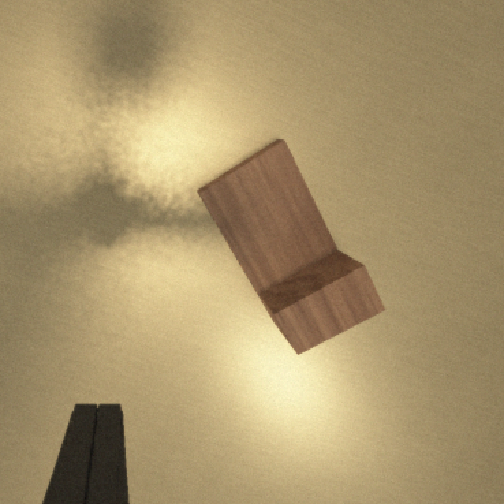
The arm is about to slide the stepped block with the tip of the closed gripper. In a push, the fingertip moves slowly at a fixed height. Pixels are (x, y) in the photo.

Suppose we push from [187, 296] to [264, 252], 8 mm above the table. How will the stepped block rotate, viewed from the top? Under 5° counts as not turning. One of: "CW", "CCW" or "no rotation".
CW
